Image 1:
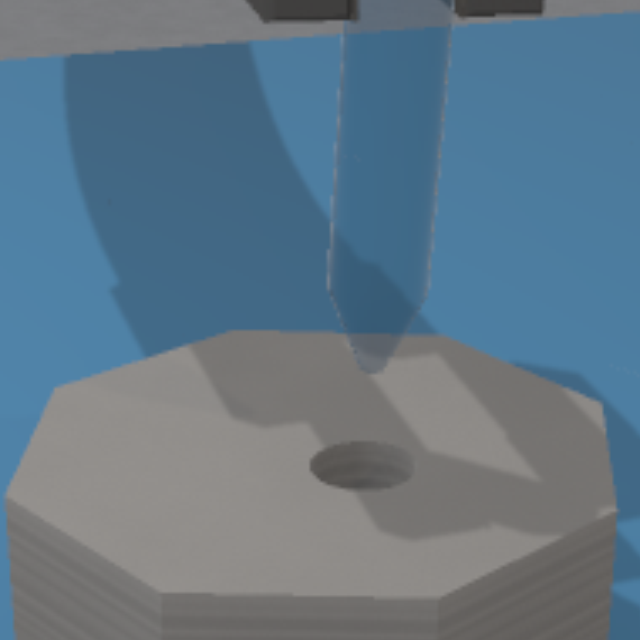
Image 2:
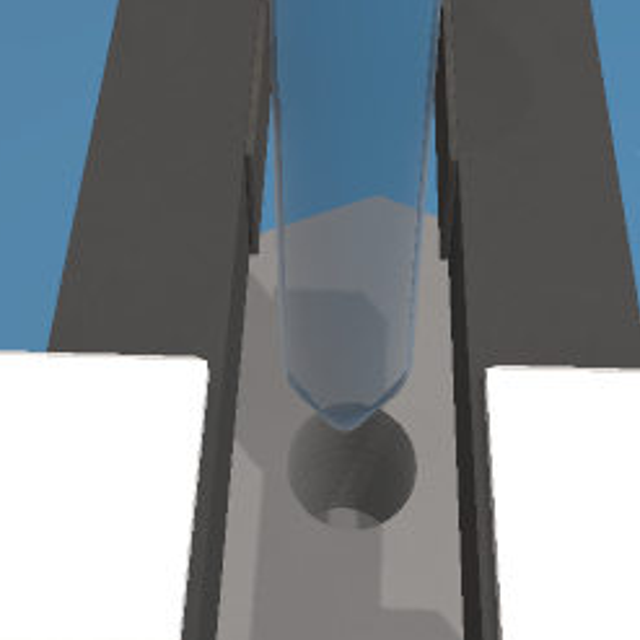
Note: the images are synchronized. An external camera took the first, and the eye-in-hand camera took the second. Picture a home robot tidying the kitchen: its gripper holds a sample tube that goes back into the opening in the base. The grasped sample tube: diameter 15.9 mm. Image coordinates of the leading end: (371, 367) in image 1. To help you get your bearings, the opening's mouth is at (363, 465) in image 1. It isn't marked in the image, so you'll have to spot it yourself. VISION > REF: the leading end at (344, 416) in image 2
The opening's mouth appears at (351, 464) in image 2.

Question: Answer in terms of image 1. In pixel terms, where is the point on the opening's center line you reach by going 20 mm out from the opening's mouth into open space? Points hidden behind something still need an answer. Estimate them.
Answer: (365, 353)
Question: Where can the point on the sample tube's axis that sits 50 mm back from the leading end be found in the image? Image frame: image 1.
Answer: (394, 74)
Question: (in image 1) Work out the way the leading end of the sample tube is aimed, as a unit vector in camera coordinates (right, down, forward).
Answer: [-0.12, 0.88, 0.46]
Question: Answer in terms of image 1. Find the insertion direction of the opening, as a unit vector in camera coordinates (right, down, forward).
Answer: [-0.05, 0.92, 0.39]
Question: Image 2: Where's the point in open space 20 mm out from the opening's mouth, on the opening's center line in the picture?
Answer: (358, 397)
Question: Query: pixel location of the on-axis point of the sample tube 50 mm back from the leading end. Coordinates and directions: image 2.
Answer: (351, 158)
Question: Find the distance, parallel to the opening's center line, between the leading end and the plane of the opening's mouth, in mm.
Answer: 16.9 mm
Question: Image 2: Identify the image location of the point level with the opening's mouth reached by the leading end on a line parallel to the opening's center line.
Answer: (340, 472)
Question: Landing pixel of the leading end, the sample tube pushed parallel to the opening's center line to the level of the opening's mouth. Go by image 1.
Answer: (370, 461)
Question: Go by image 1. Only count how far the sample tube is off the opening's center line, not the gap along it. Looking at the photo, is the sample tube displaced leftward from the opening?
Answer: No
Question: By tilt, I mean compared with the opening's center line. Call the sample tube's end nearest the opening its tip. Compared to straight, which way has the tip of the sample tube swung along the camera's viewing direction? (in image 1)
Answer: Away from the camera
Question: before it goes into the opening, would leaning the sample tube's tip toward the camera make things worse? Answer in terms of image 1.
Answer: no
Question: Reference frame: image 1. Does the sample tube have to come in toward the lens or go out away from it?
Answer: in
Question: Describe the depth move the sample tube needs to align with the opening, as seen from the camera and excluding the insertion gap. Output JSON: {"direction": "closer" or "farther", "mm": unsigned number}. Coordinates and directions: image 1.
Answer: {"direction": "closer", "mm": 1.6}
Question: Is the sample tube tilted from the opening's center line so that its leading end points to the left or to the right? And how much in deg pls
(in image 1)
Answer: left, 3 degrees
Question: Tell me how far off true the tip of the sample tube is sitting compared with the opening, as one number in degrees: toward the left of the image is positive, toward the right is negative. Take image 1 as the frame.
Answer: 3°
